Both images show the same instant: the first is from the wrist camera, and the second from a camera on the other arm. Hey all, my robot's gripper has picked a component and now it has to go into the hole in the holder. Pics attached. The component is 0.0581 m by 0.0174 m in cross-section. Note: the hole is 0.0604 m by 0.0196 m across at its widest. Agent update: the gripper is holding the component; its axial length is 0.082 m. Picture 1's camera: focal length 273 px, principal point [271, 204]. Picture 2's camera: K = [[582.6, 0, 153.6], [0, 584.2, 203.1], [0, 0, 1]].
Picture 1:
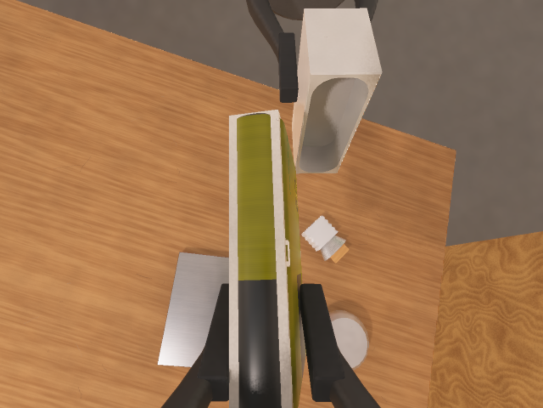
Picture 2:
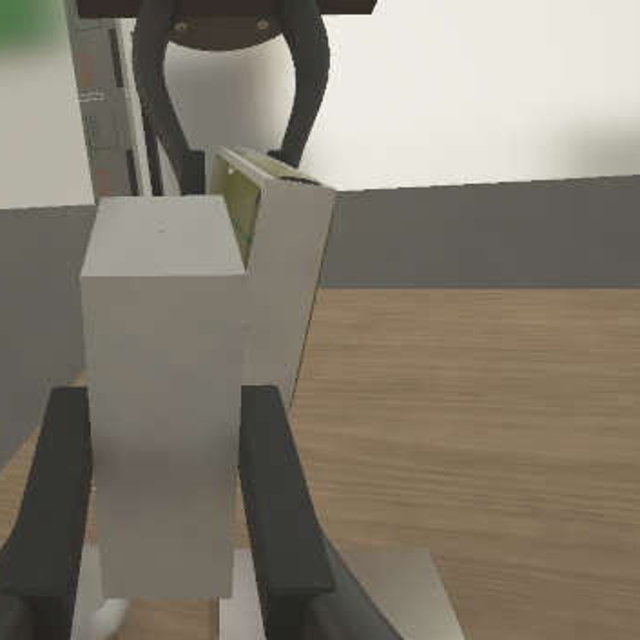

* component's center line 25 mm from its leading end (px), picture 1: [271, 210]
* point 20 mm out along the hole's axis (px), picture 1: [332, 178]

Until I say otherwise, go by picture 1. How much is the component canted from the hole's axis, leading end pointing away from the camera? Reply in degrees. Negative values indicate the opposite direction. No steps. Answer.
-11
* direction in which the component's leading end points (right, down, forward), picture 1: [-0.04, -0.97, 0.22]

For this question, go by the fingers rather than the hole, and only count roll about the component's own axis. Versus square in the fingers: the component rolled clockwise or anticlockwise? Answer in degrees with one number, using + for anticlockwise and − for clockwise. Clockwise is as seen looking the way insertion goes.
+10

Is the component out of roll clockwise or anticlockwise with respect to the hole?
anticlockwise
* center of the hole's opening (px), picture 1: [327, 136]
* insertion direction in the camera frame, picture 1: [-0.01, -0.92, 0.39]
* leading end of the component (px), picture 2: [275, 309]
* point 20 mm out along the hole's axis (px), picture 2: [163, 291]
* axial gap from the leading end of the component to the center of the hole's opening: 7.9 mm
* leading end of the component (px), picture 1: [269, 149]
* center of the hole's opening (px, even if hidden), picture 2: [163, 339]
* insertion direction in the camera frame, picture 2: [-0.01, 0.35, -0.93]

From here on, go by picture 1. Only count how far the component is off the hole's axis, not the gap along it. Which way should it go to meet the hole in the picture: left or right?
Right
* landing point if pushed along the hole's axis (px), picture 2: [282, 329]
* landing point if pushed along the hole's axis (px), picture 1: [269, 133]

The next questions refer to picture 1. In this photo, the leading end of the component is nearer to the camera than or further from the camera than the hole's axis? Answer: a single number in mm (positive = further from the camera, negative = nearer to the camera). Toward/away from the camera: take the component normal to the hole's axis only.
-5.4

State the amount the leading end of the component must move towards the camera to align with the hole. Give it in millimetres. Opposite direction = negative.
-5.4

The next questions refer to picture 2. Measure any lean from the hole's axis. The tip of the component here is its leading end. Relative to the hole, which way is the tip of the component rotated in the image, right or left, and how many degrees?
Right, 3 degrees

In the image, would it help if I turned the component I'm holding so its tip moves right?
No
